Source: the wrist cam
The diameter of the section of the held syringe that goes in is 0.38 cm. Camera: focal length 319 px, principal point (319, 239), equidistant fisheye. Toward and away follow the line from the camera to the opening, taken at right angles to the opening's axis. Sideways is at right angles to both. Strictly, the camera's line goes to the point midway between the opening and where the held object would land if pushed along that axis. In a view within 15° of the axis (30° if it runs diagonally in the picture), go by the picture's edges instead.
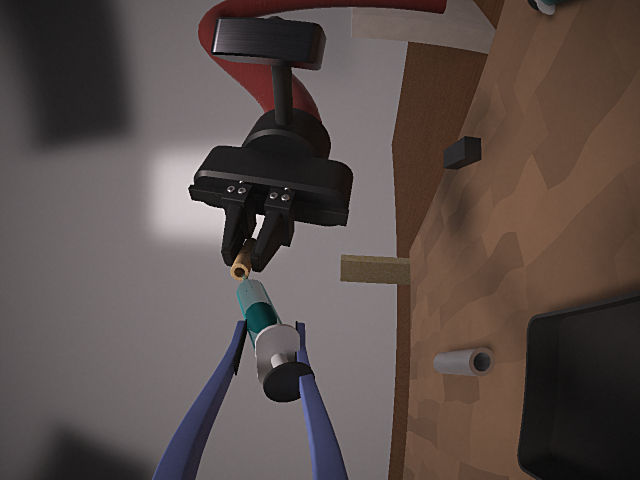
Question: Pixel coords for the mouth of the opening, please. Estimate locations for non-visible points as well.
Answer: (239, 272)
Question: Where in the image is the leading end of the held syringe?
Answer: (244, 276)
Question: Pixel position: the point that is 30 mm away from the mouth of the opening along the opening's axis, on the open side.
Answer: (229, 296)
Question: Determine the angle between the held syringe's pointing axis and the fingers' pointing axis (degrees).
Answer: 18.8°
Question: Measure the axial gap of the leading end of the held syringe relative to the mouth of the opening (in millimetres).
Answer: 0.9 mm
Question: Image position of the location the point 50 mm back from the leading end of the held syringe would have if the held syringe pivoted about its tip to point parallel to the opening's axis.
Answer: (227, 321)
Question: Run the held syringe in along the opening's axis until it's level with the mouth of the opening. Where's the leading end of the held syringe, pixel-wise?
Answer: (244, 276)
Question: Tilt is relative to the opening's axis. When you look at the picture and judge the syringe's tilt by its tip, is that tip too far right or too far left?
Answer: The tip is too far left.
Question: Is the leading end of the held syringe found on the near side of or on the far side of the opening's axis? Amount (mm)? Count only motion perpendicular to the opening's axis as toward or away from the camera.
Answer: Far side, 0.8 mm
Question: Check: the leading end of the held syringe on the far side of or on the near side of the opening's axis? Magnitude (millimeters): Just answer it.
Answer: Far side, 0.8 mm
